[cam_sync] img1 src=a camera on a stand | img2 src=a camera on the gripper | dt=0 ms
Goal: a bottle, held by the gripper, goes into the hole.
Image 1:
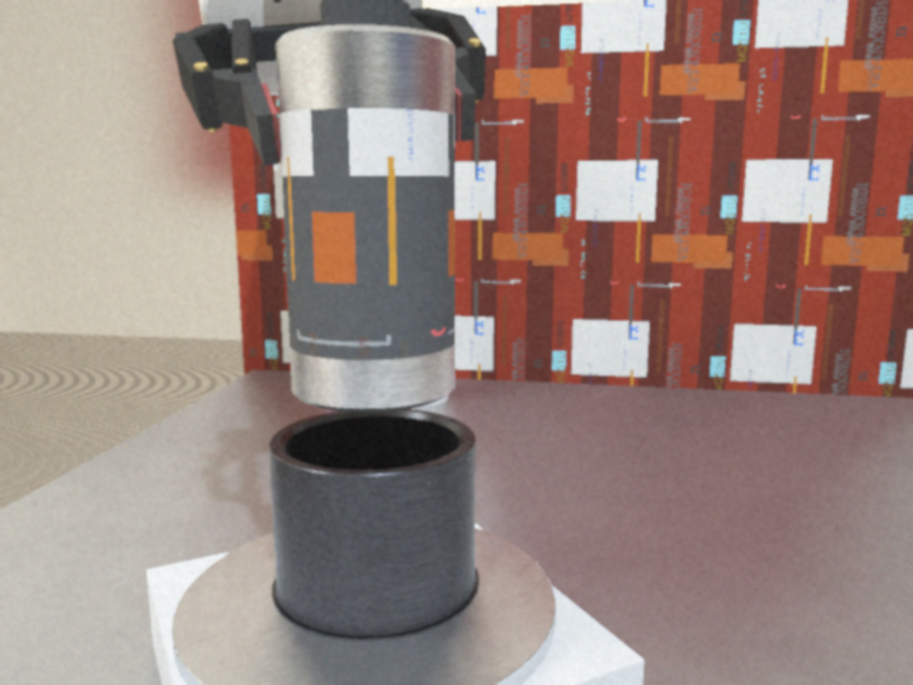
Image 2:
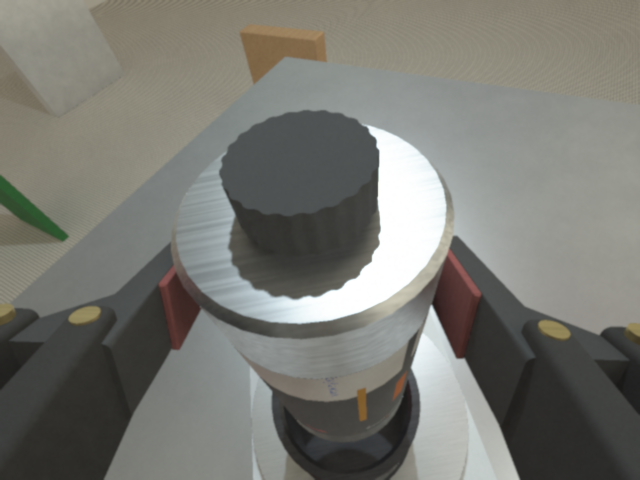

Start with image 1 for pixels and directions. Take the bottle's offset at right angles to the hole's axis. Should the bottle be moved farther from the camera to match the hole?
Yes

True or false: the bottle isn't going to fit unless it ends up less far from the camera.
False
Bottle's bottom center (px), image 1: (374, 390)
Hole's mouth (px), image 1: (373, 436)
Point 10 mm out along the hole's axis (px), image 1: (372, 413)
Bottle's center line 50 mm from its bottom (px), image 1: (371, 261)
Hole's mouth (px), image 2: (344, 393)
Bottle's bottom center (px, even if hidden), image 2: (341, 372)
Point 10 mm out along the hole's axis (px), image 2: (343, 389)
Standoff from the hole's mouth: 21 mm
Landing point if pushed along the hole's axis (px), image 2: (344, 383)
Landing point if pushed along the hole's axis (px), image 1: (375, 441)
